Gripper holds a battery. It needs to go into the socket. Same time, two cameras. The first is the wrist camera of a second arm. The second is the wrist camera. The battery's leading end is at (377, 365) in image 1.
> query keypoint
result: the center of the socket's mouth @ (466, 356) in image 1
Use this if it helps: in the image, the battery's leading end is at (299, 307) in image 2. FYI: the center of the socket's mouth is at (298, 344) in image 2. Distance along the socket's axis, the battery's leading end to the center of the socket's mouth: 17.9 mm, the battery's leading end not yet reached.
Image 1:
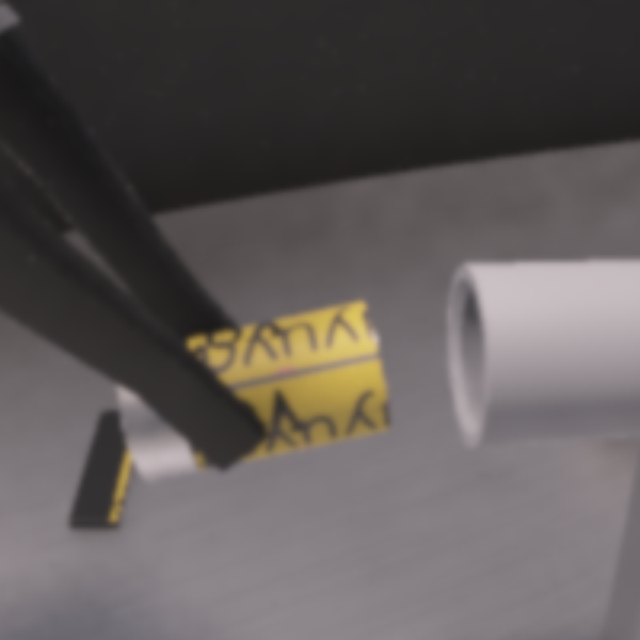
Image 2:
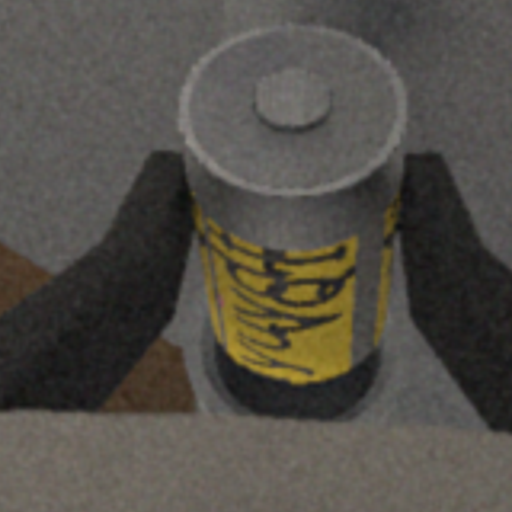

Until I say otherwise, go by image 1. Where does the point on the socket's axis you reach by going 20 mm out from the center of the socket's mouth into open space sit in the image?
(367, 361)
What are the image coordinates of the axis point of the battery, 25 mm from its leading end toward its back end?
(254, 392)
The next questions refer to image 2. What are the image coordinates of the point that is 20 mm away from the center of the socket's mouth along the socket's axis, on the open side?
(298, 309)
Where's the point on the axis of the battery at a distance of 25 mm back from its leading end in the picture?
(296, 220)
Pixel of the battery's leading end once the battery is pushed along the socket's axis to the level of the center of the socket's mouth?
(298, 338)
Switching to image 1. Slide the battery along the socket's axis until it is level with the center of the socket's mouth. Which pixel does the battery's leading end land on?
(465, 361)
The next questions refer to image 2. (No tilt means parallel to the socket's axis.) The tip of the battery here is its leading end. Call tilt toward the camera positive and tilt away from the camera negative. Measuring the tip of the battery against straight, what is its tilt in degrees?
+10°
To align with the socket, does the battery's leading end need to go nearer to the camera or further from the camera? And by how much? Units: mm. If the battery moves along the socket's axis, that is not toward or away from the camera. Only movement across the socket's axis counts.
Nearer, 1.0 mm
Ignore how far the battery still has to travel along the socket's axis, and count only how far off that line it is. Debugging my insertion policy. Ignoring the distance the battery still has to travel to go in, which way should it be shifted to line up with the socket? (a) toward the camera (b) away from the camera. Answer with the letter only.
a
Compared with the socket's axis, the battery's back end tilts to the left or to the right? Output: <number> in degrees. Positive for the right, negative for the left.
-1
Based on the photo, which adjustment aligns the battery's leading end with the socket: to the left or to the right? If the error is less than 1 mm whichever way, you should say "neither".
neither
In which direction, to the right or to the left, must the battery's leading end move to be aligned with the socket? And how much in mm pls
Left, 0.1 mm
